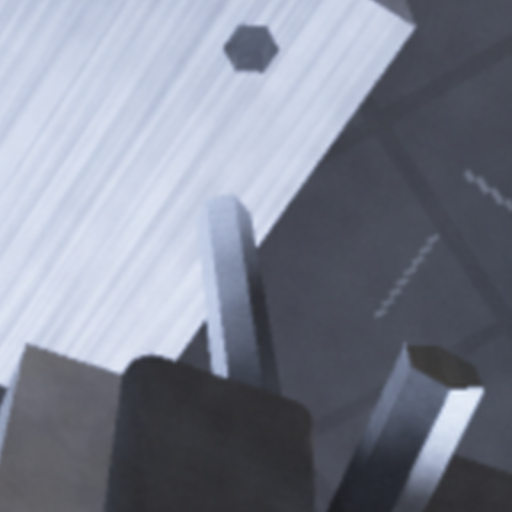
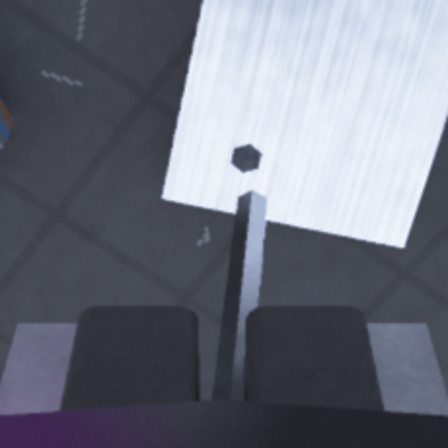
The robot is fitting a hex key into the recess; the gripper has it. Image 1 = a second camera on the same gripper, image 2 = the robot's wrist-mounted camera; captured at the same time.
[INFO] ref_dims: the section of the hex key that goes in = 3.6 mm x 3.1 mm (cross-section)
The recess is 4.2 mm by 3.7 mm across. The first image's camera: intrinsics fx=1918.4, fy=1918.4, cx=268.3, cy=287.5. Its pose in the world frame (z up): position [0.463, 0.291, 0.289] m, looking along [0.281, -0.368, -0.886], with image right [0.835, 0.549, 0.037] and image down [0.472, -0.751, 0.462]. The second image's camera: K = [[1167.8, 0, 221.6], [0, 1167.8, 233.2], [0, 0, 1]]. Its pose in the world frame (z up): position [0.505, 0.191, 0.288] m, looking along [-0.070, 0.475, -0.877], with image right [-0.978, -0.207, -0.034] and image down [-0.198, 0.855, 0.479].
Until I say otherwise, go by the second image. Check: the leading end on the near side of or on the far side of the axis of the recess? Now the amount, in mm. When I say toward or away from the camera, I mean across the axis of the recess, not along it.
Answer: 4.4 mm to the near side

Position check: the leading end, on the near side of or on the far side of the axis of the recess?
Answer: near side

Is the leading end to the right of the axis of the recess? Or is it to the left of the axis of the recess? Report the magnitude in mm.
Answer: 0.8 mm right

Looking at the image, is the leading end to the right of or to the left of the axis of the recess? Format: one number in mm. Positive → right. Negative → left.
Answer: 0.8

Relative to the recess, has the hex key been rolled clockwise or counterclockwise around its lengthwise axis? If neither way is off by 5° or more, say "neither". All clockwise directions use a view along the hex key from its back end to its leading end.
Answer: counterclockwise

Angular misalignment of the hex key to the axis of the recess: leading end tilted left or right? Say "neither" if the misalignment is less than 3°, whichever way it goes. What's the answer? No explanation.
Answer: neither

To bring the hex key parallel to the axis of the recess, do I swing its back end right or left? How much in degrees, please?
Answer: 2° right
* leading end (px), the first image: (223, 216)
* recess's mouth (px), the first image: (251, 48)
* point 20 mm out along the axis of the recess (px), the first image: (260, 158)
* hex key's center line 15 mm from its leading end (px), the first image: (238, 326)
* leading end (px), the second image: (252, 203)
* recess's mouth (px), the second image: (246, 158)
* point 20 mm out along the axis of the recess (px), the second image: (243, 236)
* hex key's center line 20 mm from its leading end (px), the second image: (241, 306)
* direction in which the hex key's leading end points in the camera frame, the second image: [0.07, -0.49, 0.87]
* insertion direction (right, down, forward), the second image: [0.03, -0.48, 0.88]
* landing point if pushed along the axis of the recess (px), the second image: (254, 126)
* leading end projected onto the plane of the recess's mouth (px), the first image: (218, 96)
